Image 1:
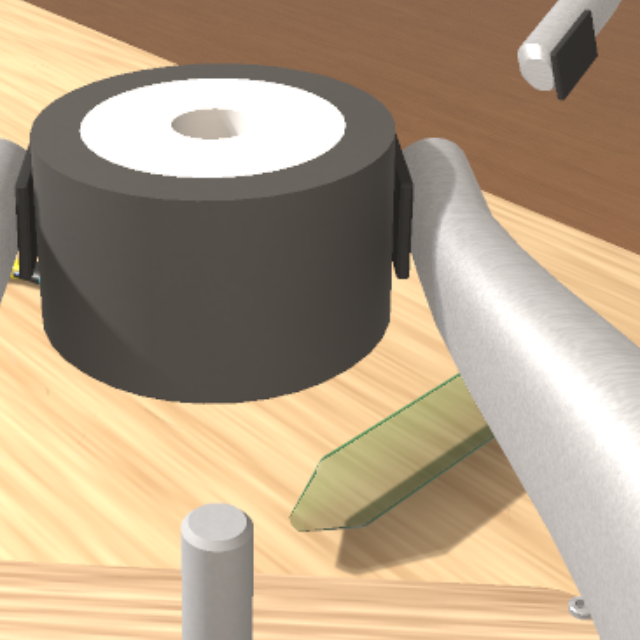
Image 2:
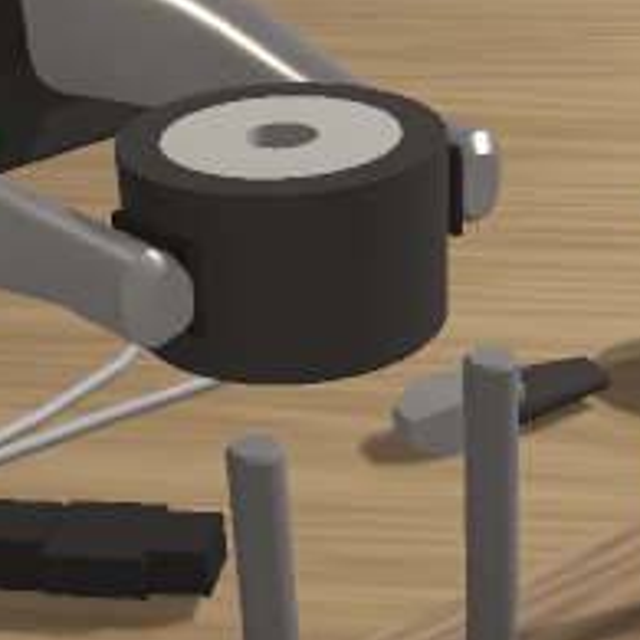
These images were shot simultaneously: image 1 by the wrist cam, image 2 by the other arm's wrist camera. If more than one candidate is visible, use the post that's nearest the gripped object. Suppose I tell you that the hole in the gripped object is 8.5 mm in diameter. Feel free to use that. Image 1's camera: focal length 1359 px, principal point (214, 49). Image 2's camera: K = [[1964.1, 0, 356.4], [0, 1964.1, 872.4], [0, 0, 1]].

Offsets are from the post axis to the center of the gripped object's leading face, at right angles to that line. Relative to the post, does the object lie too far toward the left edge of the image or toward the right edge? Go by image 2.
It lies too far toward the right edge.
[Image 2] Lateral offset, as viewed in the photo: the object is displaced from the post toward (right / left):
Right
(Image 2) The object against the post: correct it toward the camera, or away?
away
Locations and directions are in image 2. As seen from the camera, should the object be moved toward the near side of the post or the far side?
far
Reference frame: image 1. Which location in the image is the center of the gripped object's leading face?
(216, 310)
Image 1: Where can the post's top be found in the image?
(217, 521)
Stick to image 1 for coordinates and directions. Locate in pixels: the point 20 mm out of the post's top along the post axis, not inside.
(217, 356)
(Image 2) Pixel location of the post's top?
(254, 446)
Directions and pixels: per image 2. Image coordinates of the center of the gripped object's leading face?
(291, 320)
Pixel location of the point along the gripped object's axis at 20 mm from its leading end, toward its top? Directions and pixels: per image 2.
(281, 151)
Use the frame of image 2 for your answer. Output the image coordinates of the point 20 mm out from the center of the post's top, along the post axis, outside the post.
(241, 297)
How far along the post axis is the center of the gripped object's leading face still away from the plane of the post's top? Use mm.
20.0 mm
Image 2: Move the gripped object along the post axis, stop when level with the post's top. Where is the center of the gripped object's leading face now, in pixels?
(302, 470)
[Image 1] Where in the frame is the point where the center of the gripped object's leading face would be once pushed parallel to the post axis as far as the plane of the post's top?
(216, 466)
